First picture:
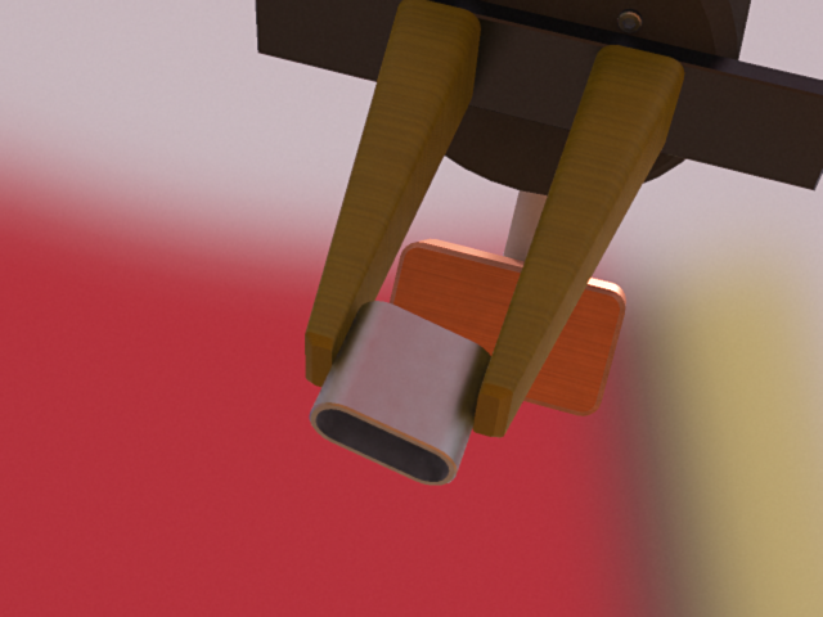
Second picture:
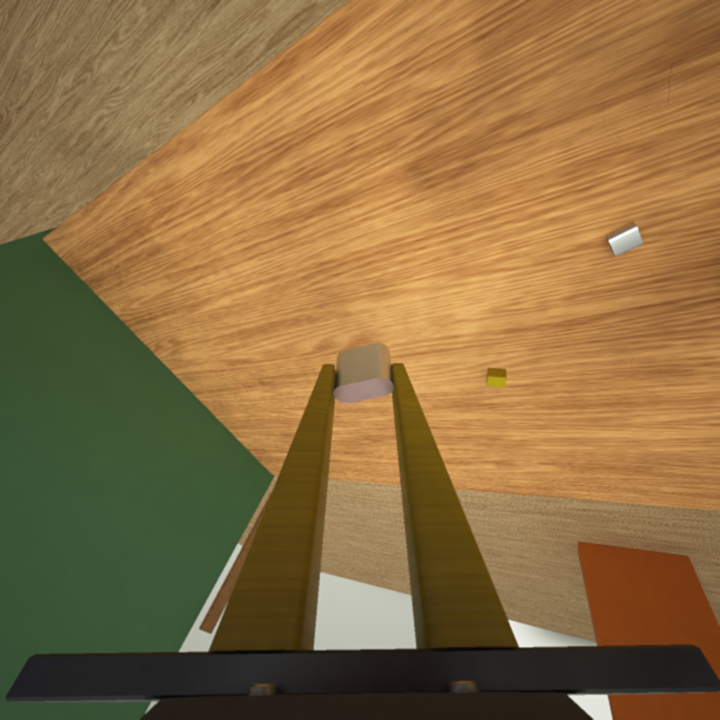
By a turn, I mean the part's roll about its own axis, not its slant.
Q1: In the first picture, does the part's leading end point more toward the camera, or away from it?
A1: toward
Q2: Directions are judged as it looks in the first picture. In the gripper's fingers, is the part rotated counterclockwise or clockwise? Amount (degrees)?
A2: 14.8° clockwise
